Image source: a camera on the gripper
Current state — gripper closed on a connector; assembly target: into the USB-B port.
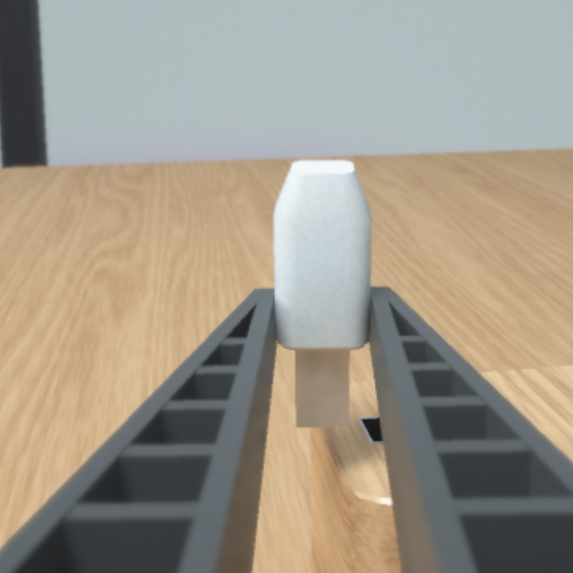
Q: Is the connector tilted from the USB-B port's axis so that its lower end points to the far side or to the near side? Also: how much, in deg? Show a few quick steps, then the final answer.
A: If it were straight, the connector would be seen about 67° from end-on
It's seen about 62° from end-on
Its tail end leans 67 - 62 = 5° to the near side, so its lower end points to the far side
=> Far side, 5 deg
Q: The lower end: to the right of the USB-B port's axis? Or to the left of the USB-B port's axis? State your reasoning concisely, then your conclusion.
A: Lower end at [322, 414], USB-B port at [391, 428]
Gap along the axis ≈ 8.1 mm
Pushed straight in, it lands at [323, 469]
Its miss has a component of 68.6 px left
Scale that way ≈ 6.77 px/mm
Offset = 68.6 / 6.77 = 10.1 mm
=> Left
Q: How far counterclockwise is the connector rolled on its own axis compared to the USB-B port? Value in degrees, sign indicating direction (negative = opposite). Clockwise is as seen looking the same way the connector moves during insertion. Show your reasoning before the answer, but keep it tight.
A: Across its lower end, its midline runs from [296, 414] to [348, 414]
Matched to the USB-B port, that would run from [296, 416] to [347, 412]
So it's rolled about 10° clockwise
=> -10
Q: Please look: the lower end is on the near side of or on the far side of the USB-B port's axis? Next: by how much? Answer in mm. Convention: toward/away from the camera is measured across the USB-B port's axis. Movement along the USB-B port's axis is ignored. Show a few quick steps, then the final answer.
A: Lower end at [322, 414], USB-B port at [391, 428]
Gap along the axis ≈ 8.1 mm
Pushed straight in, it lands at [323, 469]
Its miss has a component of 41.2 px to the near side
Scale that way ≈ 2.99 px/mm
Offset = 41.2 / 2.99 = 13.8 mm
=> Near side, 13.8 mm
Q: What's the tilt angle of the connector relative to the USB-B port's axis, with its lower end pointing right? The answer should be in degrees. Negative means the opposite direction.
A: -1
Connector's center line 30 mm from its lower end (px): [322, 208]
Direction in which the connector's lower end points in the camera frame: [0.00, 0.97, 0.24]
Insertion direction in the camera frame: [0.01, 0.99, 0.16]
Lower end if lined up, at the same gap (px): [391, 378]
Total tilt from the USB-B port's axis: 5 deg
